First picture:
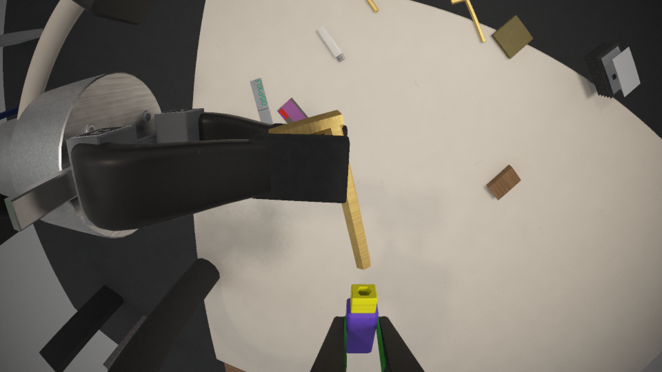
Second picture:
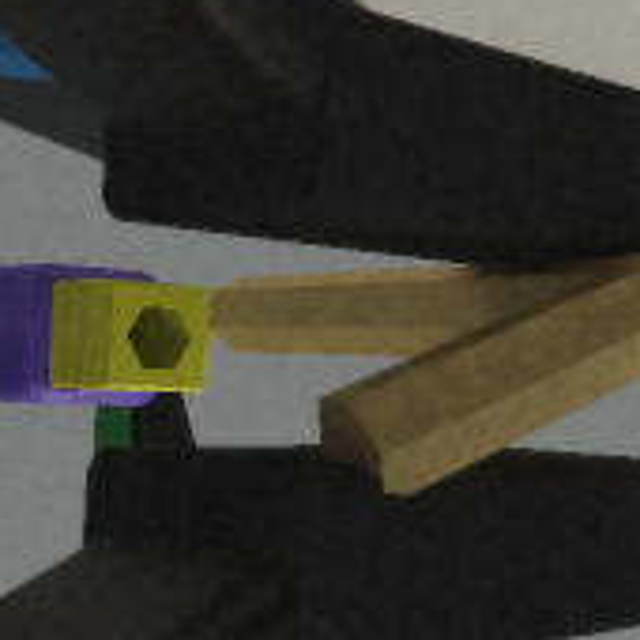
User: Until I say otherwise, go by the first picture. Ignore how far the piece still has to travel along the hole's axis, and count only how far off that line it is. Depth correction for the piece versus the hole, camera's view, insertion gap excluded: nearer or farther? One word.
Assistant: nearer
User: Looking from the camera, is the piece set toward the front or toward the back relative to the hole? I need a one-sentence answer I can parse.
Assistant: It is set toward the back.
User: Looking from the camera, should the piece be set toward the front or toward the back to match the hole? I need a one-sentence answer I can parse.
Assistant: It should be set toward the front.
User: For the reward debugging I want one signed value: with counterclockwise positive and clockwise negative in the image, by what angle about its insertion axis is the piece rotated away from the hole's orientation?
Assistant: 24.0°
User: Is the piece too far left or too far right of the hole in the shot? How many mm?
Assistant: Left, 1.1 mm
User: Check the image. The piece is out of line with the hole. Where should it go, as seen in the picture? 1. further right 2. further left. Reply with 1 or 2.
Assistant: 1
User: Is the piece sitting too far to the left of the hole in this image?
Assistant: Yes
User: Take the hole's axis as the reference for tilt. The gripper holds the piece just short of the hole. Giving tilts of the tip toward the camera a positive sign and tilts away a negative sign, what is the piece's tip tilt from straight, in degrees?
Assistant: -2.5°
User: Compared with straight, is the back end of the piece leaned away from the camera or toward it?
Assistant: Toward the camera
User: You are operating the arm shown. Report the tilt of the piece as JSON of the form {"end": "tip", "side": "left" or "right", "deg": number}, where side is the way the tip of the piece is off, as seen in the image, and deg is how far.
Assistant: {"end": "tip", "side": "right", "deg": 13.9}
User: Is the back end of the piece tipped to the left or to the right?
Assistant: left
